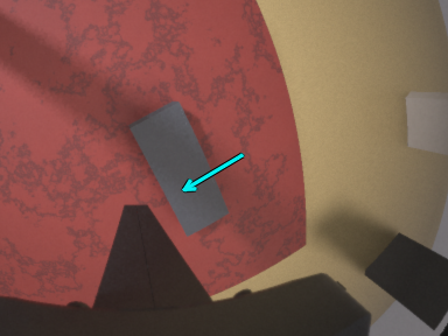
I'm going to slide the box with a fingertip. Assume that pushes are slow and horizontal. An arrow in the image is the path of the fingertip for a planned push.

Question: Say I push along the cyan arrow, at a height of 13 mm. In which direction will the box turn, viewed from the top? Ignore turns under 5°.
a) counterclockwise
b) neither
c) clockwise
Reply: c
